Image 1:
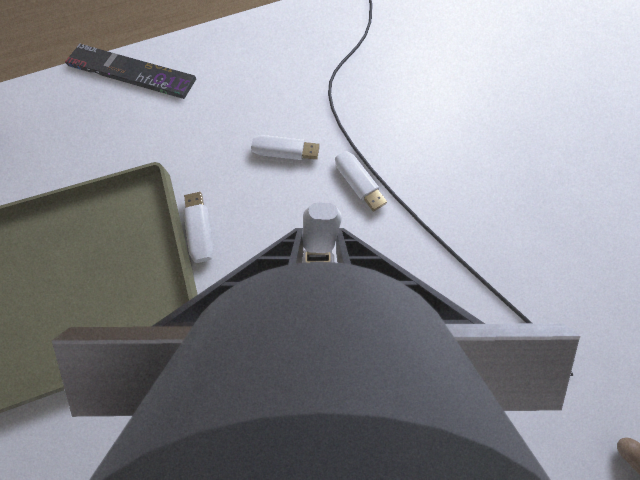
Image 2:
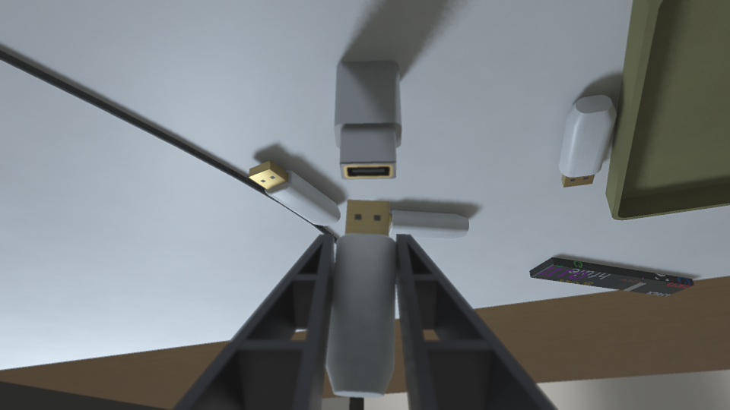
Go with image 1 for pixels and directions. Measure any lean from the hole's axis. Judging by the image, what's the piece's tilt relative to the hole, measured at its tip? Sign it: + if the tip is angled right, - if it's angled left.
-3°
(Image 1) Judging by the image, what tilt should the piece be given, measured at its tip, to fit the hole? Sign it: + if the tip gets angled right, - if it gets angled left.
3°
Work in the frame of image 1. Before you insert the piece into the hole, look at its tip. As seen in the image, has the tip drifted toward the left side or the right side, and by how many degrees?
The left side, 3 degrees
